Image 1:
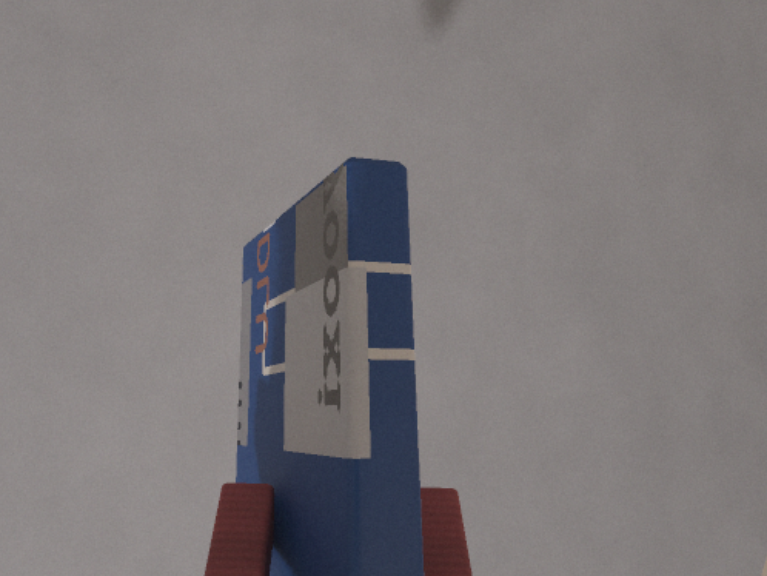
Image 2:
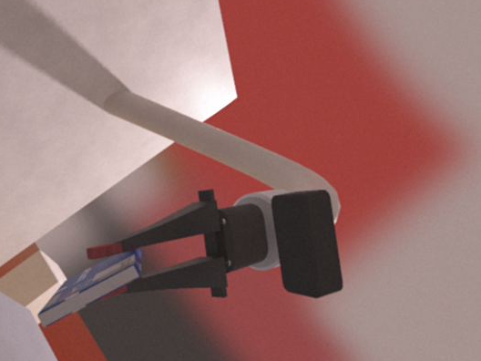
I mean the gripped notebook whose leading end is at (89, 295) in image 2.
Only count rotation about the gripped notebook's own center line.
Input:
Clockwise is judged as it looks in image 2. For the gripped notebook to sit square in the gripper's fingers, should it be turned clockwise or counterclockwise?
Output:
clockwise
